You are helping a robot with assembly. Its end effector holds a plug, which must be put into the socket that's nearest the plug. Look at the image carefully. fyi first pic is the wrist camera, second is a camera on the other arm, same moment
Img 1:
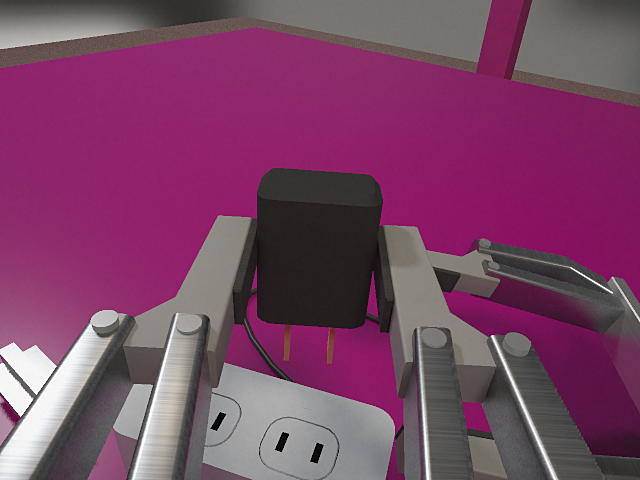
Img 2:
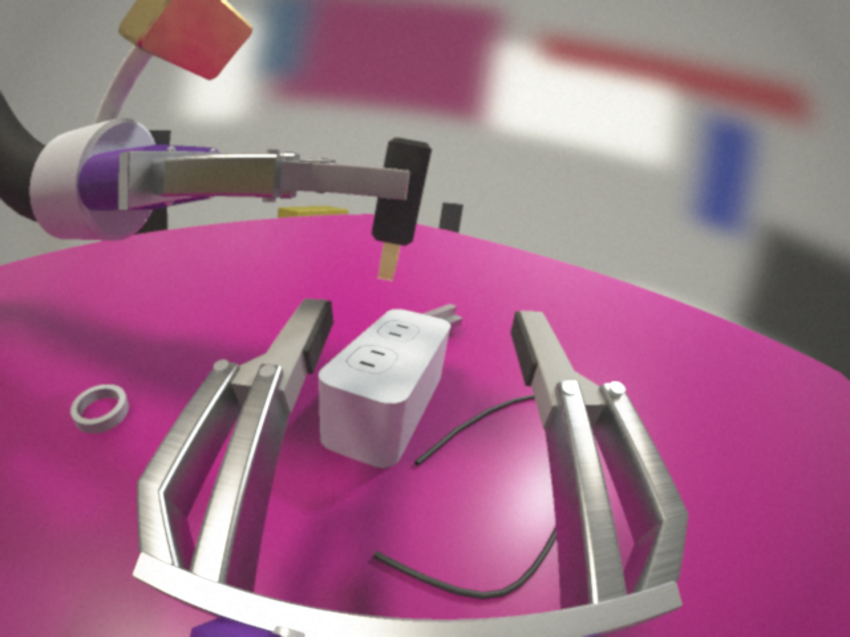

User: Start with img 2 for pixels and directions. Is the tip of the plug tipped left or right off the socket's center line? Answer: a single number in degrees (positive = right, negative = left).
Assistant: -3

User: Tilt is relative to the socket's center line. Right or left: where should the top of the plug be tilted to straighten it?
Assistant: left

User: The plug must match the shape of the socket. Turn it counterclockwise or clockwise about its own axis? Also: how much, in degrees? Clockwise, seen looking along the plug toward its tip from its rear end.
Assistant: Clockwise, 16°

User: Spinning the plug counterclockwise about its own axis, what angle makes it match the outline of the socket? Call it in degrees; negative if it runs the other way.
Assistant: -16

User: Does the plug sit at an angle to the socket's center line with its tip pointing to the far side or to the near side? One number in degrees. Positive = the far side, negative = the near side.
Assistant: 1

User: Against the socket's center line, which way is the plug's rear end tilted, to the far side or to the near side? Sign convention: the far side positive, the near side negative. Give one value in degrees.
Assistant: -1

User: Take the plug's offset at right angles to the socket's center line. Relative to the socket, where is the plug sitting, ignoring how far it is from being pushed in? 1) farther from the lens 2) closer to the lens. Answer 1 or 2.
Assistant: 2

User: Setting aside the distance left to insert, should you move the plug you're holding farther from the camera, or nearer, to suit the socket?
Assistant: Farther
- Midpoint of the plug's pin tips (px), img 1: [308, 355]
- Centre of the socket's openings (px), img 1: [299, 447]
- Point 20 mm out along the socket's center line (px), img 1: [301, 410]
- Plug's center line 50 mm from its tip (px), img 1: [319, 205]
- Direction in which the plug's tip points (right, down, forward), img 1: [-0.07, 0.86, 0.50]
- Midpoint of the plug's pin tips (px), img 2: [386, 274]
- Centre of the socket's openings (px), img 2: [372, 358]
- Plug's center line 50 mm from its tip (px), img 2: [409, 158]
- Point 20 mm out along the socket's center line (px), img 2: [376, 320]
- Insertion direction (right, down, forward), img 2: [-0.14, 0.92, 0.38]
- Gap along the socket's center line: 42.2 mm
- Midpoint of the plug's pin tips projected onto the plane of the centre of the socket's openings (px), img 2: [378, 360]
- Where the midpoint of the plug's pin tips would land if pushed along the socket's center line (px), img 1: [303, 440]

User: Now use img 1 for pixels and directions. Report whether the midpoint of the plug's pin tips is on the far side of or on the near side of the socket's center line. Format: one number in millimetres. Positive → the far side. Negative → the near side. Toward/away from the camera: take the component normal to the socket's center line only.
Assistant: 2.8

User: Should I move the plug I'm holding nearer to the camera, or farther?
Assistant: I should move it nearer.
